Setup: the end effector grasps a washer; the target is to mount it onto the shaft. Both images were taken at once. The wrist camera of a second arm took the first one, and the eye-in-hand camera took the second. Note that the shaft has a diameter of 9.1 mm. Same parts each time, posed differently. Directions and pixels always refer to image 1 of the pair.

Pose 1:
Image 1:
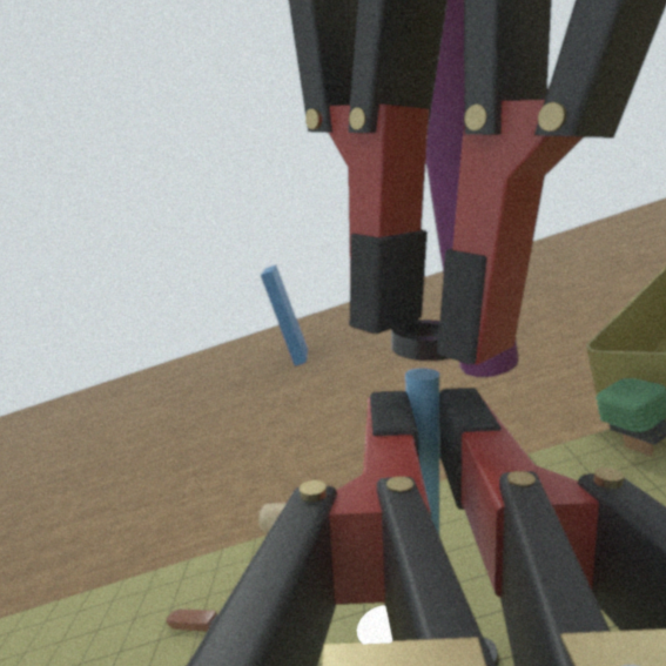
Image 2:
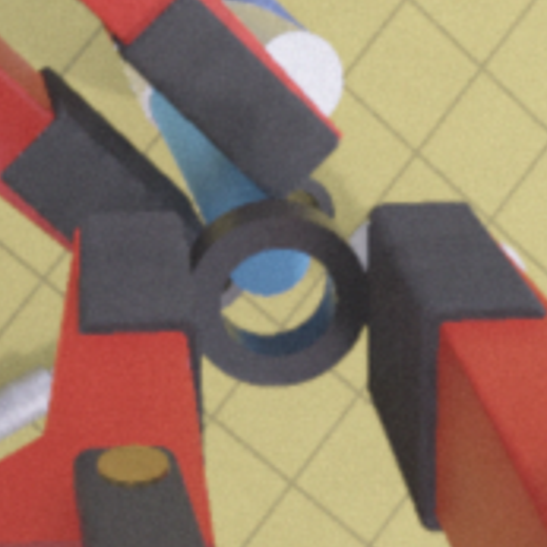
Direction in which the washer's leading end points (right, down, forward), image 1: [0.01, 0.95, 0.32]
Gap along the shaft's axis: 7.2 mm

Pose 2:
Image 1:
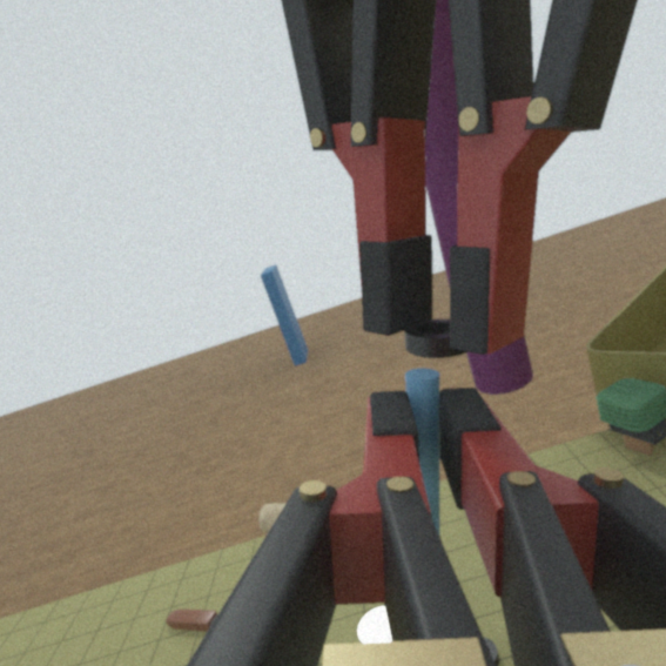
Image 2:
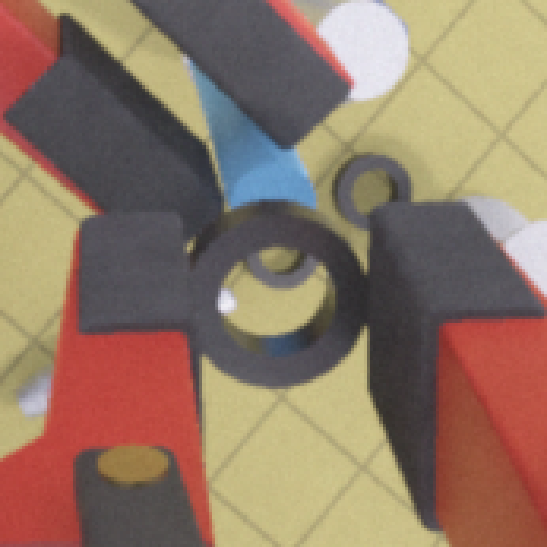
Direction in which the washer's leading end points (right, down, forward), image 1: [0.08, 0.95, 0.30]
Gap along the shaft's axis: 6.1 mm
